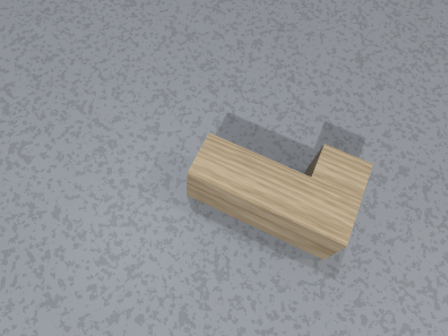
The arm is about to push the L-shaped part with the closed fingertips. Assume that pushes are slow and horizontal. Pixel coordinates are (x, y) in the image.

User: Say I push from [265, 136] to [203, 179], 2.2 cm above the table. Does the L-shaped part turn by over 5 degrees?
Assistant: Yes.
